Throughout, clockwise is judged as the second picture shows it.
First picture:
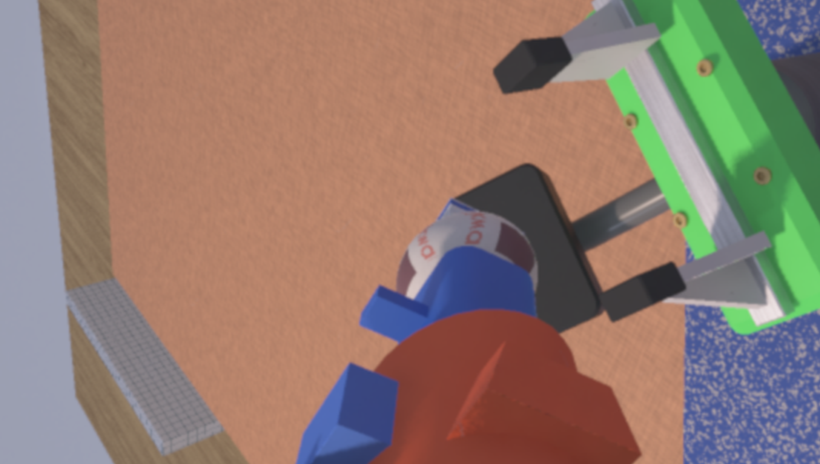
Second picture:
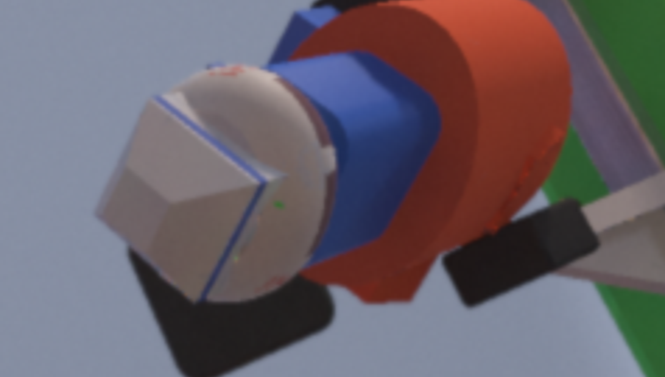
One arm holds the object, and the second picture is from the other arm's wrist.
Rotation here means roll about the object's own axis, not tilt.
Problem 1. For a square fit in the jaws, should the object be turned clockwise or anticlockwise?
clockwise
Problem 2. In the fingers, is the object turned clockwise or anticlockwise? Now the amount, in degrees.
29.0 degrees anticlockwise
